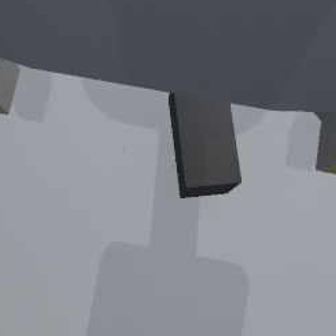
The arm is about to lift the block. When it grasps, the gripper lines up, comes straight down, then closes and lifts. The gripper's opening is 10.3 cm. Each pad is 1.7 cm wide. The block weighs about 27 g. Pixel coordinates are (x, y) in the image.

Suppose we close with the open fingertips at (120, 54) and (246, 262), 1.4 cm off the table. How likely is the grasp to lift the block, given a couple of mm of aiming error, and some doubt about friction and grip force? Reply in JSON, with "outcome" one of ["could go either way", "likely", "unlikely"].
{"outcome": "could go either way"}
